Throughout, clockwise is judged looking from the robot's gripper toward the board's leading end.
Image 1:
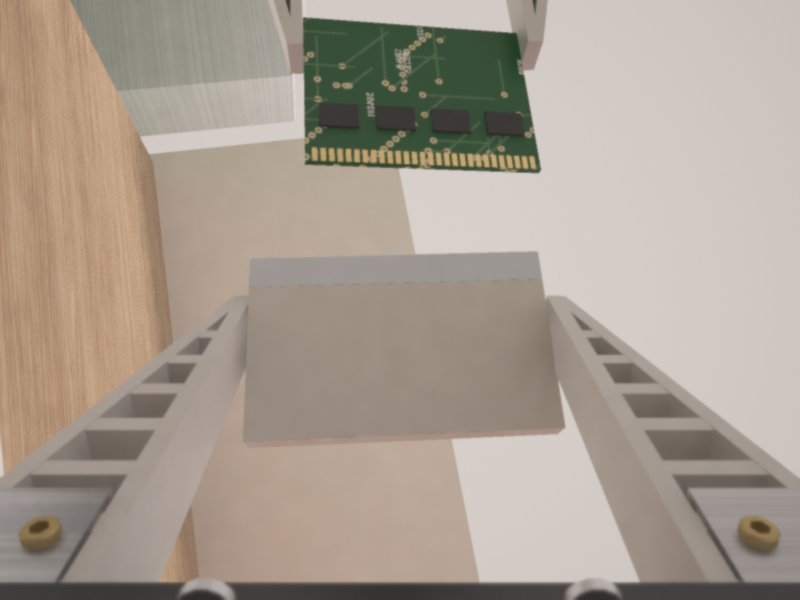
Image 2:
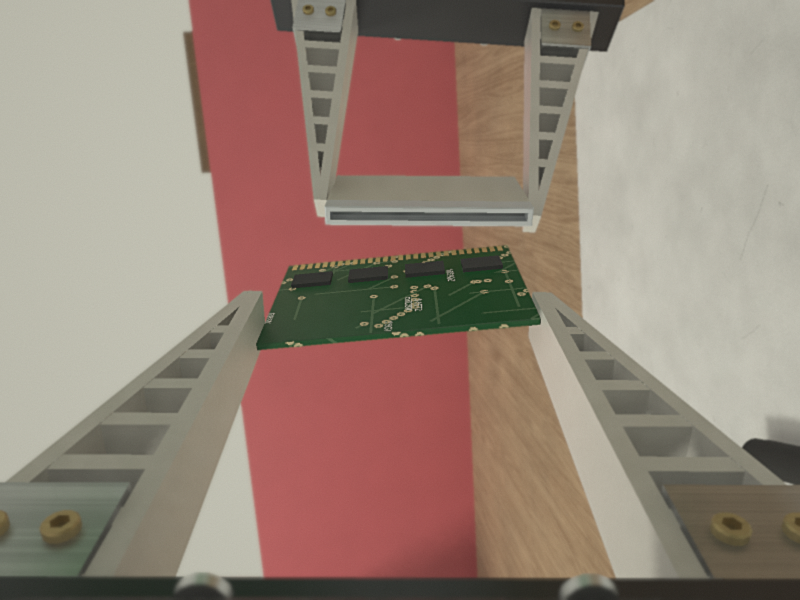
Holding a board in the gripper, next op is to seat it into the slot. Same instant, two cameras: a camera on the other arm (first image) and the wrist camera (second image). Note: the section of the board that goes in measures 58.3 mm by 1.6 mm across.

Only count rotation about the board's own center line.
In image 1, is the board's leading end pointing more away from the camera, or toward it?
Toward
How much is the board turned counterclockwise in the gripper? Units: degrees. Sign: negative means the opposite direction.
6
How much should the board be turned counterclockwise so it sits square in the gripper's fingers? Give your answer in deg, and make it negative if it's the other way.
-6
